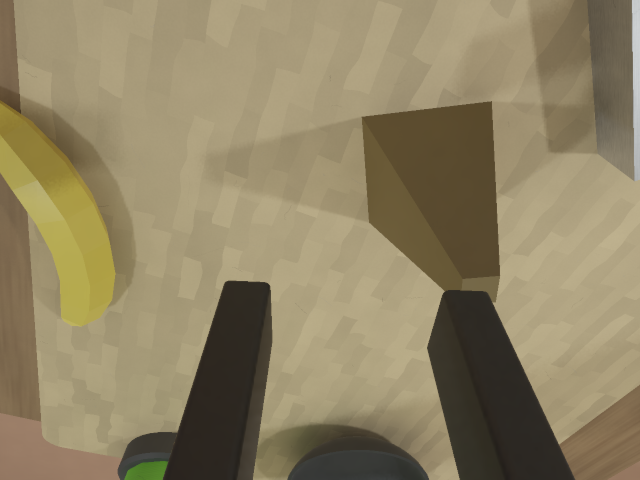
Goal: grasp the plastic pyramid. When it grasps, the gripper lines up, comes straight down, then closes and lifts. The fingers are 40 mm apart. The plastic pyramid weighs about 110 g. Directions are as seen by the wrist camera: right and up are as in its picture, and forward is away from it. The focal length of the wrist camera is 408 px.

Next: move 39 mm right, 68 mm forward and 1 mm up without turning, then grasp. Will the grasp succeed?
No.

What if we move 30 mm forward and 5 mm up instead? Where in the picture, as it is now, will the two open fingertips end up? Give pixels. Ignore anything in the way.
(283, 277) and (407, 282)

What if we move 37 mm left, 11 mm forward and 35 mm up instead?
(142, 177) and (287, 184)

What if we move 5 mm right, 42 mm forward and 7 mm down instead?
(301, 310) and (415, 315)

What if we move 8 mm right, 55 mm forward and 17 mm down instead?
(311, 328) and (415, 333)
